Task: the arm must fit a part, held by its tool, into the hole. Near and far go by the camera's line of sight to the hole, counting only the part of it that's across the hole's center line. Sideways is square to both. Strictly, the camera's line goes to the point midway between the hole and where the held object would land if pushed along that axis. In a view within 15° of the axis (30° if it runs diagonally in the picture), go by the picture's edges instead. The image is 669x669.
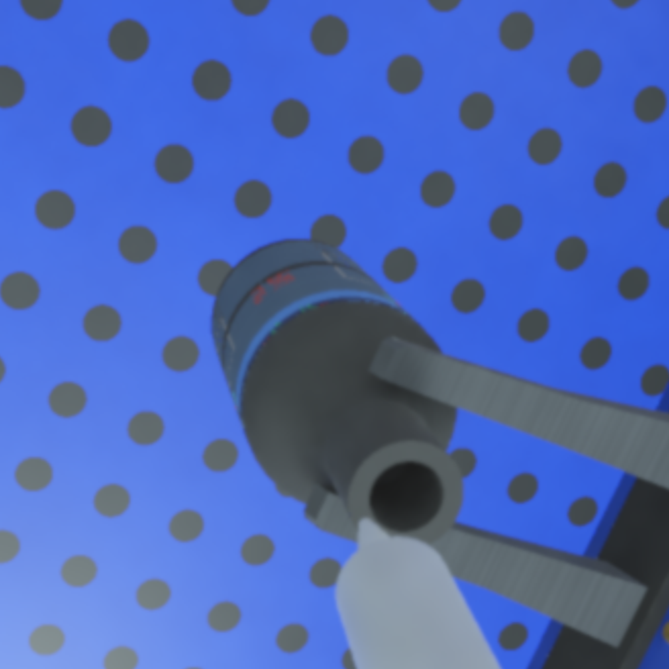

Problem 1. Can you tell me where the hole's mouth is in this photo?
(406, 496)
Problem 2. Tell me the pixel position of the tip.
(365, 524)
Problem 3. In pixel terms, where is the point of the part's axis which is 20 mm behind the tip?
(391, 587)
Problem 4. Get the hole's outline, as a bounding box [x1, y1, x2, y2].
[369, 461, 443, 532]
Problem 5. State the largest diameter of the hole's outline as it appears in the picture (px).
76
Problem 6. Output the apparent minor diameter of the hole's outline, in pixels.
68
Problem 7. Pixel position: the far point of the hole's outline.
(423, 526)
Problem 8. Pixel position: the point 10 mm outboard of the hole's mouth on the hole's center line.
(423, 523)
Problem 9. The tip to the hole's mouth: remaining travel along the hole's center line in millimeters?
10.2 mm
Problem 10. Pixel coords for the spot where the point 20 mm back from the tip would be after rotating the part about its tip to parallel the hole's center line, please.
(398, 587)
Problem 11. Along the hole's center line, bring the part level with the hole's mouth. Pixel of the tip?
(351, 497)
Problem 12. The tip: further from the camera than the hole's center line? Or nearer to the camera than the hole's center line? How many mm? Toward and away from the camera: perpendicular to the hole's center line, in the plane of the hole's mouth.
4.7 mm nearer
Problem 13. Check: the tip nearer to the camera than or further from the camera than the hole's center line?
nearer
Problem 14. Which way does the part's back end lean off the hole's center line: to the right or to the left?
left
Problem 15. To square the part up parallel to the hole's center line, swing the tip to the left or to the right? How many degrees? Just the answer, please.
2 degrees left
